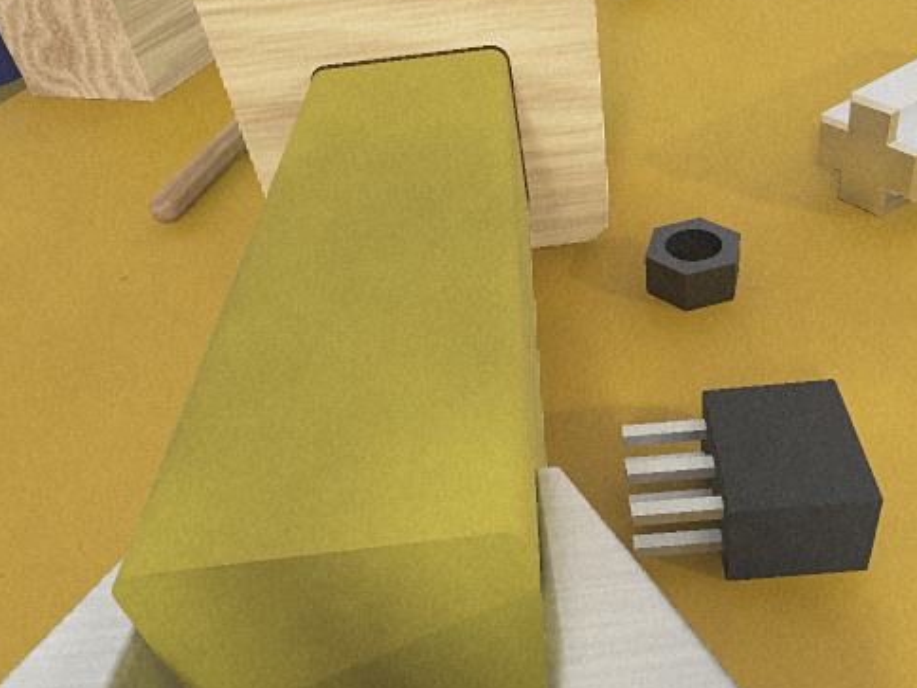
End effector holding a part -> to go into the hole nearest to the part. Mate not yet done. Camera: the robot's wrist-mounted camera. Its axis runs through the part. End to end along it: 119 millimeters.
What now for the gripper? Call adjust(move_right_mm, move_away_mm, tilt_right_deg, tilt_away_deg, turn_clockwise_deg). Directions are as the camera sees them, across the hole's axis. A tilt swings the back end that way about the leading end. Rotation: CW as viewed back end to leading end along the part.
adjust(0.1, 0.2, 0, 0, 0)

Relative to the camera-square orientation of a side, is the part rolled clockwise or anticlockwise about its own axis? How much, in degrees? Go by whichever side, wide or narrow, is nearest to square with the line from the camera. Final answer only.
Anticlockwise, 17°

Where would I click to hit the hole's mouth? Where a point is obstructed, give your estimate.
[426, 147]

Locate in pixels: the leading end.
[426, 149]

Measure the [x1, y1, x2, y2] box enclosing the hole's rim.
[305, 43, 531, 237]

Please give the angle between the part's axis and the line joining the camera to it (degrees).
28°

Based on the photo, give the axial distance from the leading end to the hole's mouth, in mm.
1.4 mm

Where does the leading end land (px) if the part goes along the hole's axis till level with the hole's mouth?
[426, 146]

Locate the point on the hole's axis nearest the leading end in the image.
[426, 150]

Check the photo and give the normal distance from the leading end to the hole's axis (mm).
0.2 mm
